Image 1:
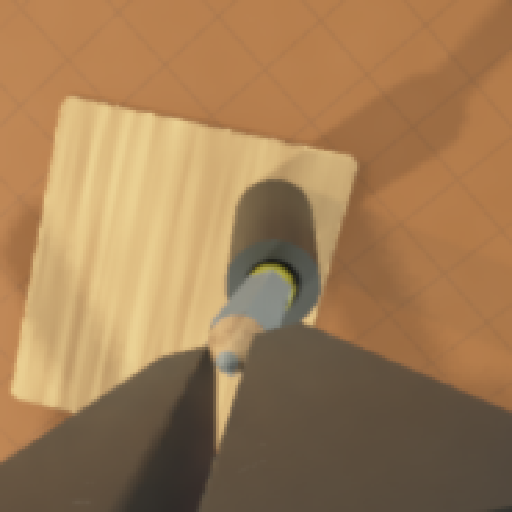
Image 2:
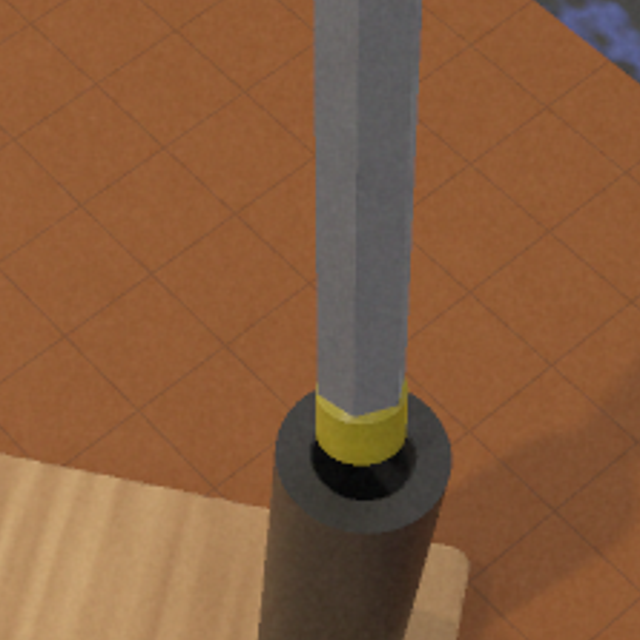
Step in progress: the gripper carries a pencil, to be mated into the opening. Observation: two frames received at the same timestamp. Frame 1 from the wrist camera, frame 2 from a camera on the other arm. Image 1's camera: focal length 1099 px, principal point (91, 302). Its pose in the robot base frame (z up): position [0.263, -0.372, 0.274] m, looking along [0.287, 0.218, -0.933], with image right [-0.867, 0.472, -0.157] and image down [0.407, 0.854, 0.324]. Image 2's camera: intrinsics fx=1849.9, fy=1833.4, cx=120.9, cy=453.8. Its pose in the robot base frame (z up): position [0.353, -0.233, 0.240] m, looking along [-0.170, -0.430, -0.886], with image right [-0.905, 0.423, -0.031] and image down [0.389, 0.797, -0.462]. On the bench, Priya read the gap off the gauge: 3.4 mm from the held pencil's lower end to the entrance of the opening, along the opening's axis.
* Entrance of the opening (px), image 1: (272, 285)
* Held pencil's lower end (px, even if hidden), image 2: (360, 436)
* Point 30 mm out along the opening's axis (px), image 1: (272, 337)
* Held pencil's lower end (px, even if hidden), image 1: (270, 288)
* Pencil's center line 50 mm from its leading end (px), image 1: (249, 324)
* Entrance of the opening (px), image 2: (363, 454)
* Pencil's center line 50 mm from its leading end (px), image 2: (367, 74)

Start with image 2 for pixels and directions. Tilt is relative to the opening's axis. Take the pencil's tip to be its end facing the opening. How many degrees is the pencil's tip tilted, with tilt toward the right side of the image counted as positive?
6°

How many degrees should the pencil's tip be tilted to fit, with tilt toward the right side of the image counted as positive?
-6°

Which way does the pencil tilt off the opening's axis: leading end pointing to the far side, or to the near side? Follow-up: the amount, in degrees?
Near side, 11°

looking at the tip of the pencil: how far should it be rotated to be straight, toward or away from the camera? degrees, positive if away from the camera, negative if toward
+11°

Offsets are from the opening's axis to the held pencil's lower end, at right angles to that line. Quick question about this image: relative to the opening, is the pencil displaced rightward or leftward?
It's displaced leftward.

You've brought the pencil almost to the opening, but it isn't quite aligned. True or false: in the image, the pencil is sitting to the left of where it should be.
True
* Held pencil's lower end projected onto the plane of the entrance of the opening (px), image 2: (358, 450)
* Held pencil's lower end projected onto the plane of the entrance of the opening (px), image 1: (270, 283)

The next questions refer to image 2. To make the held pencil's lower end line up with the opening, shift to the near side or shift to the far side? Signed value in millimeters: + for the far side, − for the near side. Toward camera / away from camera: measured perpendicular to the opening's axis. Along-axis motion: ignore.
0

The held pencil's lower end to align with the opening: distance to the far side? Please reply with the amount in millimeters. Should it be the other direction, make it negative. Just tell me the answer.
0
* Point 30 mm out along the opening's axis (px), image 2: (389, 310)

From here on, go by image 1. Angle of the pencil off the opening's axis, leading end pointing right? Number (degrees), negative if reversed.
4

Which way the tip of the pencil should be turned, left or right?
It should be turned to the left.
